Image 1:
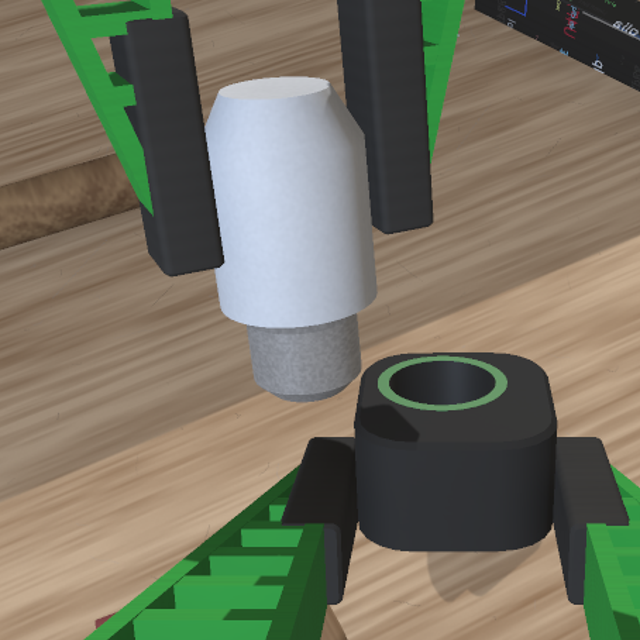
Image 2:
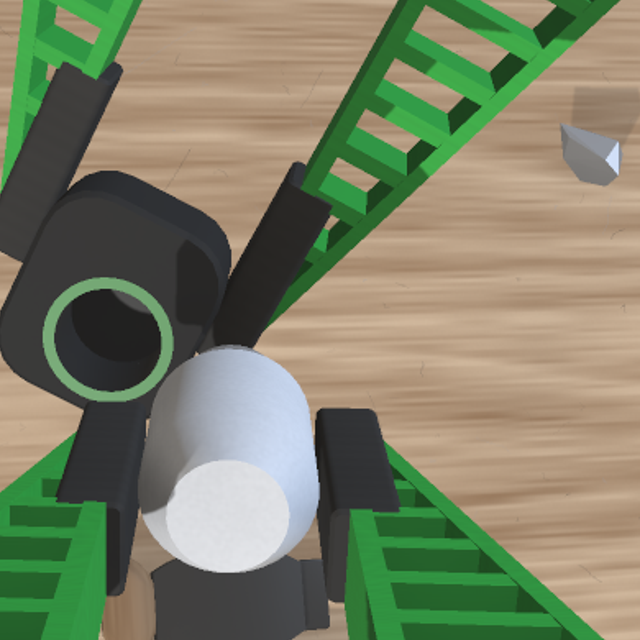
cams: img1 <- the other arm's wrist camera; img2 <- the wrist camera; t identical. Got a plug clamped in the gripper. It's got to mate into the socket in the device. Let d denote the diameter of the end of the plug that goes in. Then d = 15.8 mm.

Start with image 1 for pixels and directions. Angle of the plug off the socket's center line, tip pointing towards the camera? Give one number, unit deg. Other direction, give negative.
-1
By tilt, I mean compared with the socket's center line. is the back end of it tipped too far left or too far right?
left
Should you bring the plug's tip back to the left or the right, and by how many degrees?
The left, 3°
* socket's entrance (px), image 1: (442, 382)
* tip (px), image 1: (309, 385)
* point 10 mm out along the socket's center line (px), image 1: (442, 319)
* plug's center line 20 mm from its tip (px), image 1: (294, 256)
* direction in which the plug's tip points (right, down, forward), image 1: [0.05, 0.89, 0.46]
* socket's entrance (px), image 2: (107, 341)
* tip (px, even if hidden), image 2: (231, 390)
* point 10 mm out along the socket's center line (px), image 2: (97, 362)
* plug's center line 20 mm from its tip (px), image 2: (229, 441)
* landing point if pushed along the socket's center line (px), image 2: (231, 389)
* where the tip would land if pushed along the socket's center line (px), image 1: (310, 387)
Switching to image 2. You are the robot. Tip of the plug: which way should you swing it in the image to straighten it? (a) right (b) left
a
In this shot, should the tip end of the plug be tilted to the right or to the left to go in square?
It should be tilted to the right.
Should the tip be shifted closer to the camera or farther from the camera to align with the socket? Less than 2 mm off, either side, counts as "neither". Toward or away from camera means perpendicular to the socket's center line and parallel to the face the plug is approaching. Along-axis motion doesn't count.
neither
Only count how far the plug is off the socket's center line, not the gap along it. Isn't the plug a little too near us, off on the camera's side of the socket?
No
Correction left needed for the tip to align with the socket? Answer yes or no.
yes
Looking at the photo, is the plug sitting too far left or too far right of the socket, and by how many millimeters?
Too far right, 19.7 mm
